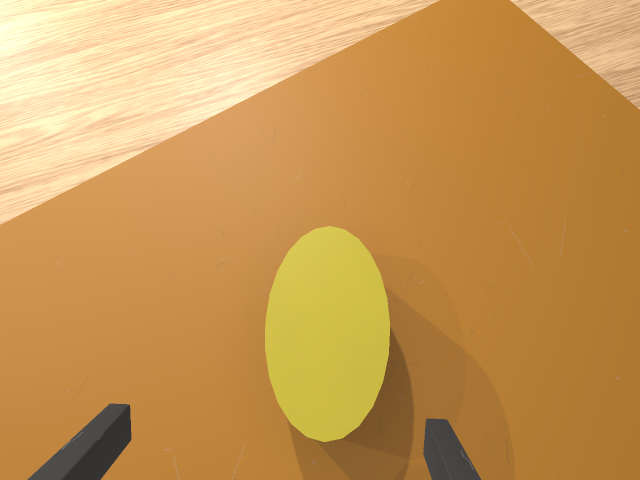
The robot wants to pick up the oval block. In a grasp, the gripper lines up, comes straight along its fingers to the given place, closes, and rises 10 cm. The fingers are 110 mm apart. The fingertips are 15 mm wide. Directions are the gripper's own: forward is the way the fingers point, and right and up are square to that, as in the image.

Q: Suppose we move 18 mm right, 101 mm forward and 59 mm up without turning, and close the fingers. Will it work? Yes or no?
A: No

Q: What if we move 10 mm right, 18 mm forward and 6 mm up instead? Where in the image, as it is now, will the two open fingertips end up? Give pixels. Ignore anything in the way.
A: (176, 384) and (440, 396)

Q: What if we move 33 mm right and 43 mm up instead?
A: (216, 315) and (527, 328)

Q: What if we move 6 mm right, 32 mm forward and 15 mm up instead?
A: (177, 350) and (423, 361)

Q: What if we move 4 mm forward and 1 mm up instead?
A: (136, 414) and (422, 427)
